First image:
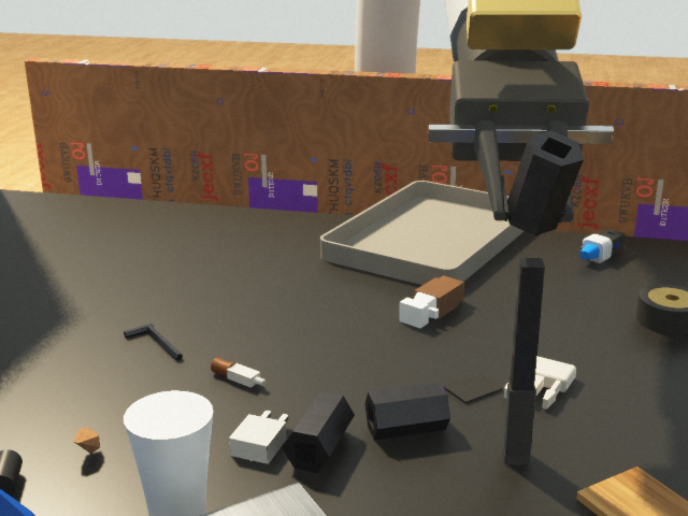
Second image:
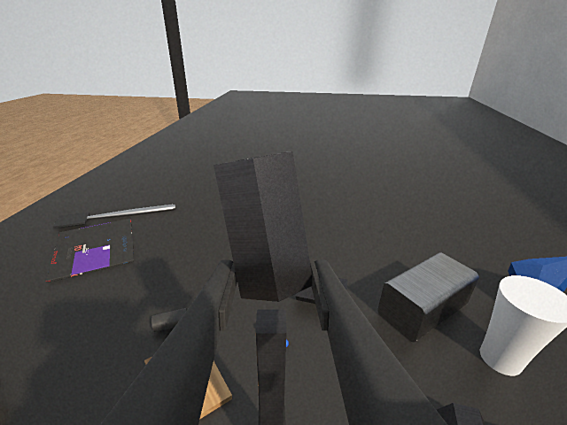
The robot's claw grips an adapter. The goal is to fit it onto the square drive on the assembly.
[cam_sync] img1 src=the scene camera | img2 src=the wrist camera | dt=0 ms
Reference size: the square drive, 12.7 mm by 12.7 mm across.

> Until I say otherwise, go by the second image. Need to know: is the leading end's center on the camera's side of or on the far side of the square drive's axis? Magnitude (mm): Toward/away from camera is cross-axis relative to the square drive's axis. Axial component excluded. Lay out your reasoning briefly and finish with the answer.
The second image: leading end at [276, 283], square drive at [271, 320]
The first image: leading end at [530, 217], square drive at [531, 262]
Let g be the gap along the axis, d the offset away from the second image's camera, and s the offset to the right in the second image
s ≈ 2.0 mm
In the second image it looks 13.1 mm out along the axis: 0.65 g + 0.76 d - 0.01 s = 13.1
In the first image it looks 24.0 mm out along the axis: 0.92 g - 0.39 d - 0.06 s = 24.0
Solving: g = 24.6 mm, d = -3.8 mm
Answer: camera's side, 3.8 mm
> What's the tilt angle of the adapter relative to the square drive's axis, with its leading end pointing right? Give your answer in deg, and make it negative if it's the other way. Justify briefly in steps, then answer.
Leading end at [276, 283]
30 mm back along its center line: [262, 205]
If it were straight, that would be at [276, 214]
The difference has a component of 14.7 px left
At about 2.94 px/mm, that's 14.7 / 2.94 = 5.0 mm
Its tail end leans asin(5.0 / 30) = 10° that way, so its leading end points right
Answer: 10
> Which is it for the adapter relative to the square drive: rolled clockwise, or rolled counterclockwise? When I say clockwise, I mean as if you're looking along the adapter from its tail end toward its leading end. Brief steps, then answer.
Across its leading end, its midline runs from [244, 282] to [311, 285]
Matched to the square drive, that would run from [239, 289] to [313, 278]
So it's rolled about 25° clockwise
Answer: clockwise
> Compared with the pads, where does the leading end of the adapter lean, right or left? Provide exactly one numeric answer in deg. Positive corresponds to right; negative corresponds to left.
10
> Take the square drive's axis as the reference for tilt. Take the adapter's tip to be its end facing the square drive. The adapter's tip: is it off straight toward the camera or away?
Toward, by 19°.
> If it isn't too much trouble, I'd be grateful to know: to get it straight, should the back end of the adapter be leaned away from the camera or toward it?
Toward
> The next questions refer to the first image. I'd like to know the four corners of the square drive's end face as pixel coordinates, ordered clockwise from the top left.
[518, 257], [541, 258], [545, 267], [521, 267]
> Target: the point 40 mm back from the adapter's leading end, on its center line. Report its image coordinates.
[552, 159]
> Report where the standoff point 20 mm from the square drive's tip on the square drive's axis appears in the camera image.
[534, 228]
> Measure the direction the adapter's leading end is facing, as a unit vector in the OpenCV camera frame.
[-0.14, 0.72, 0.68]
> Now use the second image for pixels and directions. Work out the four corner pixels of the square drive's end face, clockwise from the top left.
[256, 309], [285, 309], [286, 333], [255, 333]
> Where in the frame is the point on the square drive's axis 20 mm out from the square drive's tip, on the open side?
[270, 285]
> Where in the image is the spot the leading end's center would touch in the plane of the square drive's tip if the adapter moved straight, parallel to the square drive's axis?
[275, 328]
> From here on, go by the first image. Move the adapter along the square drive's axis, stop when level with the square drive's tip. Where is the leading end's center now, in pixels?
[527, 259]
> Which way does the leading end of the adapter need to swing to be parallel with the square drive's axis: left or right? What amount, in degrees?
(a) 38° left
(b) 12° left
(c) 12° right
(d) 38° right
c
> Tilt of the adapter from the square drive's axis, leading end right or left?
left
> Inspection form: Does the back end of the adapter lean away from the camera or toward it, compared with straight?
The back end leans 18° toward the camera.
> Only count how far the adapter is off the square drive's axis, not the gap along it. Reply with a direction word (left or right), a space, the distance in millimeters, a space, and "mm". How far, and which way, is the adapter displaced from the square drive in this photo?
left 2.5 mm
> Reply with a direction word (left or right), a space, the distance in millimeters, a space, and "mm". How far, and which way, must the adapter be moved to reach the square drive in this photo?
right 2.5 mm
